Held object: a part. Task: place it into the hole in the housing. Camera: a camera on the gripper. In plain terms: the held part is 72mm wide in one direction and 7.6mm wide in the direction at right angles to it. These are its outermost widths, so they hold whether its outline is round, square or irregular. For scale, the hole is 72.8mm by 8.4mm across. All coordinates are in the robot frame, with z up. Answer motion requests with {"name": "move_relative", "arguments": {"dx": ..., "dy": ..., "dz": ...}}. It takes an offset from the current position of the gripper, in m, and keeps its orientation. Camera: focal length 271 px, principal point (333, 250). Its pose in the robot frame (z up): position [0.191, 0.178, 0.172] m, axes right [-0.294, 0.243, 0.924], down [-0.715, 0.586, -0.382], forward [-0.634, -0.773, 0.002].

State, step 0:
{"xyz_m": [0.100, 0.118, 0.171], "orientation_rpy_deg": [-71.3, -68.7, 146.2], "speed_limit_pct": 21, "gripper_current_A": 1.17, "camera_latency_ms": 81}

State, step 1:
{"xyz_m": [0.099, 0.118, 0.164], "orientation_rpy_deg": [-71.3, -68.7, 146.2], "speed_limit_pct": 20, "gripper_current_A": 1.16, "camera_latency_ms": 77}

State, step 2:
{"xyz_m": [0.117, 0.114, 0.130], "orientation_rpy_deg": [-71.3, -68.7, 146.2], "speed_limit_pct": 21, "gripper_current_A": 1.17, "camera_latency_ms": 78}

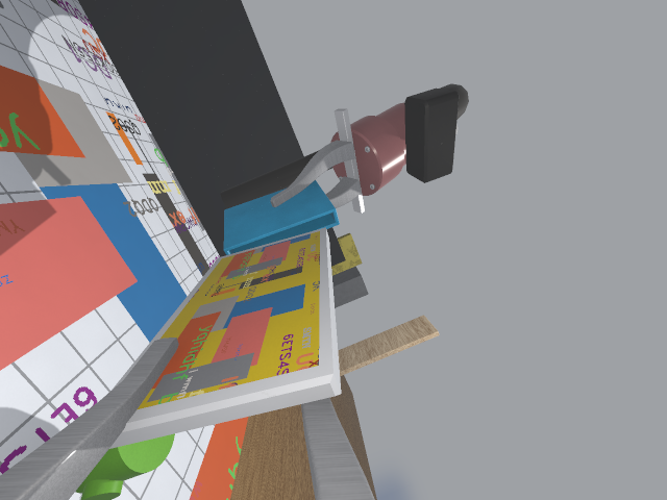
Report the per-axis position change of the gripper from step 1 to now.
[0.018, -0.004, -0.034]
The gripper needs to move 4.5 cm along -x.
{"name": "move_relative", "arguments": {"dx": -0.045, "dy": 0.000, "dz": 0.000}}
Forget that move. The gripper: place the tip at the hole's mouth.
{"name": "move_relative", "arguments": {"dx": -0.001, "dy": -0.008, "dz": 0.008}}
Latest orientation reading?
[-71.3, -68.7, 146.2]
